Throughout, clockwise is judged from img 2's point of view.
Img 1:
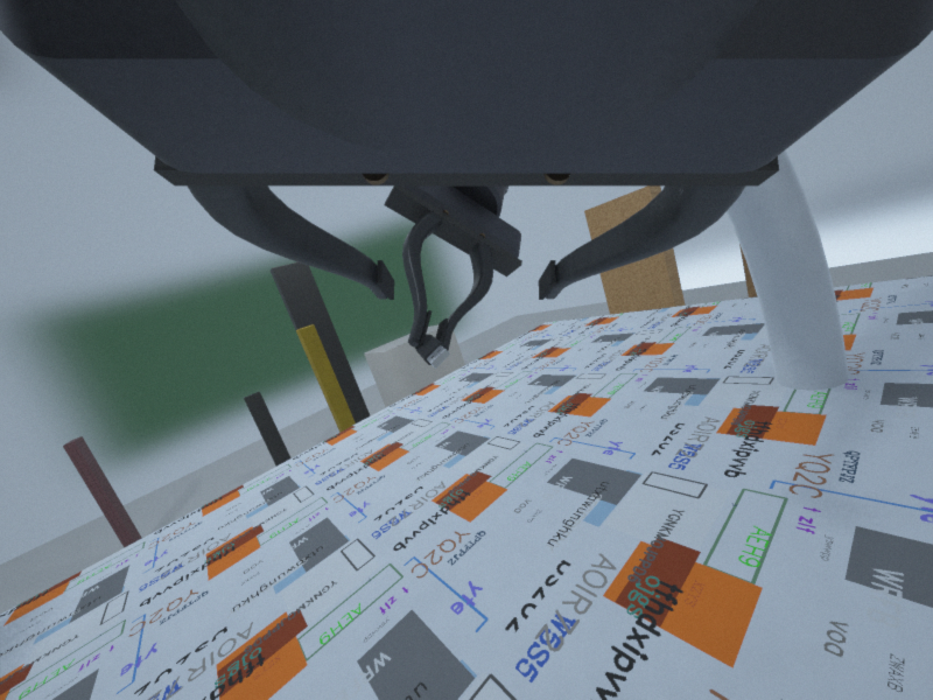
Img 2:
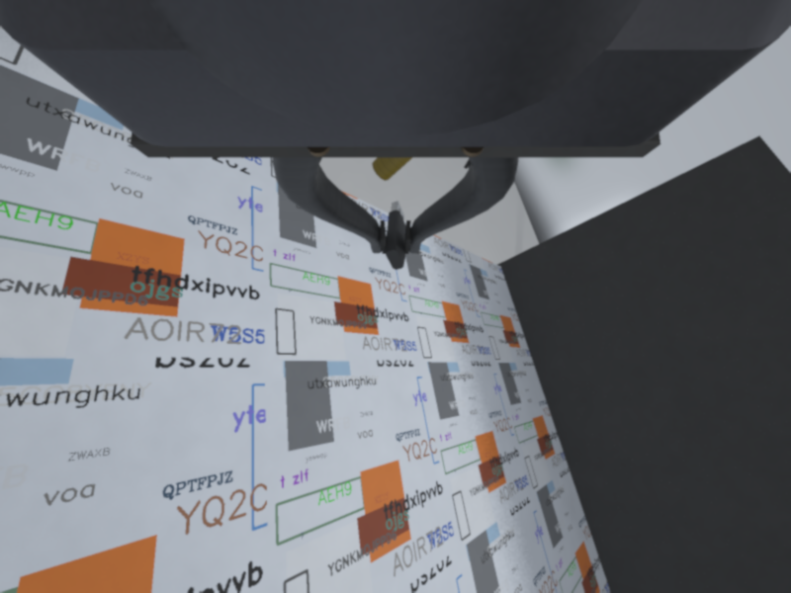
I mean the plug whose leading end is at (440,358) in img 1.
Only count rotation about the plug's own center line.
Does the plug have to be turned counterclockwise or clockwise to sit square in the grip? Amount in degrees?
21 degrees clockwise
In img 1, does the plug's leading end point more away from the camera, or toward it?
Toward
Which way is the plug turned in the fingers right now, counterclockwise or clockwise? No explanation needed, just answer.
Counterclockwise
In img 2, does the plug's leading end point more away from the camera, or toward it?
Away
